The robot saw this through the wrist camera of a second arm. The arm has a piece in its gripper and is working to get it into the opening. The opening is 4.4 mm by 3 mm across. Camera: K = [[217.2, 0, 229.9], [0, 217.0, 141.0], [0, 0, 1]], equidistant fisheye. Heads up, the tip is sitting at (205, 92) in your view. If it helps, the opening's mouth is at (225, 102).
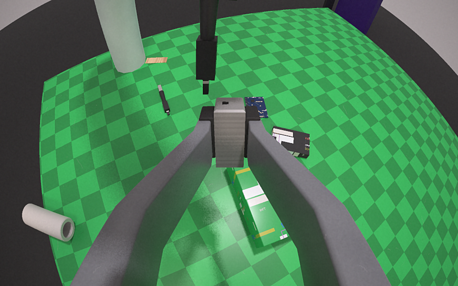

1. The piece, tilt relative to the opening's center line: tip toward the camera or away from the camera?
away

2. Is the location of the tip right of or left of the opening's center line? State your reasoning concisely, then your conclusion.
Tip at (205, 92), opening at (225, 102)
Gap along the axis ≈ 5.5 mm
Pushed straight in, it lands at (206, 103)
Its miss has a component of 19.1 px left
Scale that way ≈ 2.02 px/mm
Offset = 19.1 / 2.02 = 9.5 mm
Answer: left

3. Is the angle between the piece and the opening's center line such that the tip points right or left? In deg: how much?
left, 4°

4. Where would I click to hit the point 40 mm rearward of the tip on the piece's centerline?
(208, 10)

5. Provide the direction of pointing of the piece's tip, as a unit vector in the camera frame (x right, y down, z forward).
[-0.08, 0.72, 0.69]

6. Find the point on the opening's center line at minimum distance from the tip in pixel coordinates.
(225, 92)
